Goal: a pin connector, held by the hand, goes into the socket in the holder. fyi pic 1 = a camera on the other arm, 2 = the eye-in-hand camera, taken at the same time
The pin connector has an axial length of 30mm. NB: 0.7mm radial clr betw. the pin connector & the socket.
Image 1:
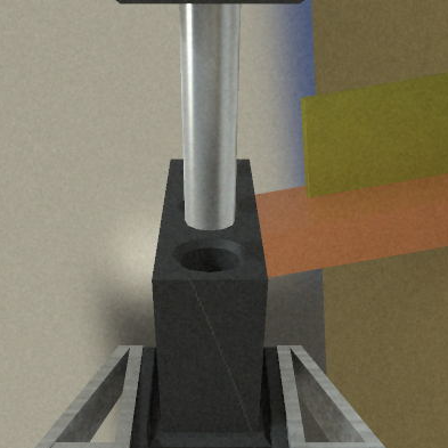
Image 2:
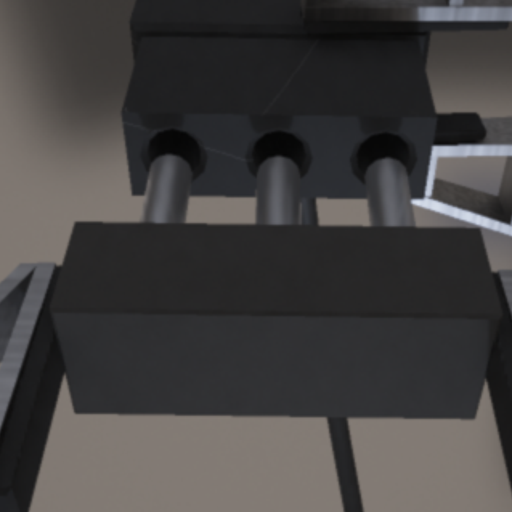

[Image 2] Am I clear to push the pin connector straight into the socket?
Yes. It's lined up and straight, so slide it straight in.
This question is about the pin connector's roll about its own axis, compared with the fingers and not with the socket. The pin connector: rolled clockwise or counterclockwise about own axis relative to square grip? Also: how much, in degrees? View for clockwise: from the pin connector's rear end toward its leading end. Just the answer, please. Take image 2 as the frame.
0°
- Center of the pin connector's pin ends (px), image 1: (209, 177)
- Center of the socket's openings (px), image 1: (209, 208)
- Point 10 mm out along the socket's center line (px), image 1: (209, 113)
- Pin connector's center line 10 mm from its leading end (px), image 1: (209, 76)
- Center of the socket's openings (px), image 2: (278, 158)
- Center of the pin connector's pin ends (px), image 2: (278, 175)
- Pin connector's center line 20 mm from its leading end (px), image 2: (276, 291)
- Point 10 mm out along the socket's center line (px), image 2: (278, 208)
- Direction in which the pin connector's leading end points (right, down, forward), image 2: [0.01, -0.71, 0.70]
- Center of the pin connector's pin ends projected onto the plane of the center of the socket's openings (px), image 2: (278, 158)
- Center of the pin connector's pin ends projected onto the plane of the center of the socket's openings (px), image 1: (209, 208)
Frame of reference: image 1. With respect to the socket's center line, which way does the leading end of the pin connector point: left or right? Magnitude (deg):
0°
